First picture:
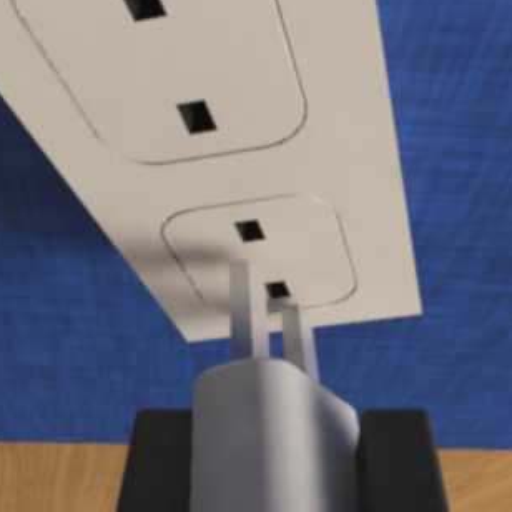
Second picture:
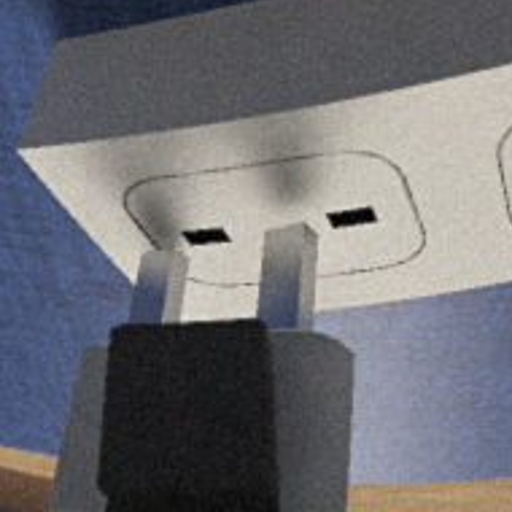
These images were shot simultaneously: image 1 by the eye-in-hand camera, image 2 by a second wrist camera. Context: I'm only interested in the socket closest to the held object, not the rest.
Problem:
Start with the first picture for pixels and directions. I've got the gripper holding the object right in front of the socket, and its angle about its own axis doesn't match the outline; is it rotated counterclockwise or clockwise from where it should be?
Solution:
It's rotated 13° counterclockwise from where it should be.
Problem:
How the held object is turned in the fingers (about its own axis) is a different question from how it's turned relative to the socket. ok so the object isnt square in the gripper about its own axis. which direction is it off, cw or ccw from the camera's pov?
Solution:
ccw
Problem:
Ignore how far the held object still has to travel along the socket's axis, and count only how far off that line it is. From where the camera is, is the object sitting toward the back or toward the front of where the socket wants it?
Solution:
back
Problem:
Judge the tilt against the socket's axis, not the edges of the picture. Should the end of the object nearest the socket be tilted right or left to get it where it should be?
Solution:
right
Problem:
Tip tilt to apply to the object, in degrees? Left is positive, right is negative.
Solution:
-5°
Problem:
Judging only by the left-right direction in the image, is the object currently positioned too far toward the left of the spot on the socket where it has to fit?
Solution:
No
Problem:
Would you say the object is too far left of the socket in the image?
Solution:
No
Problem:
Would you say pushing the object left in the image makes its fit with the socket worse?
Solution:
No
